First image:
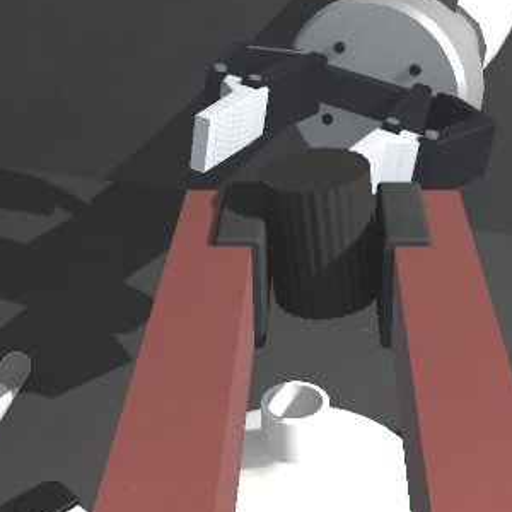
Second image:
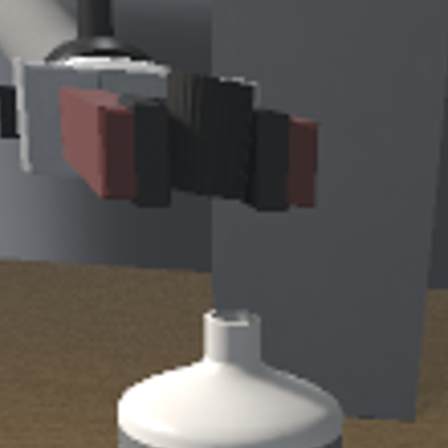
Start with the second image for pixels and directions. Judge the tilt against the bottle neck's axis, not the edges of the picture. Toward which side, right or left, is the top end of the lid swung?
right
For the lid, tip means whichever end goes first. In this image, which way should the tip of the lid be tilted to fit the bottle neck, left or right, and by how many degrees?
Right, 6 degrees
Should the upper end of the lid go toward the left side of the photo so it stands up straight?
Yes
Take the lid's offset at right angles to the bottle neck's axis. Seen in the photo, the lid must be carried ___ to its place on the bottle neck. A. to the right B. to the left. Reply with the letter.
A
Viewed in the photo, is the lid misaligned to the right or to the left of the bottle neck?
Left
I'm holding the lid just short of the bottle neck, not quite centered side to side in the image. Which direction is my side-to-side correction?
Rightward.
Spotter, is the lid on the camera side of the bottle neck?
No
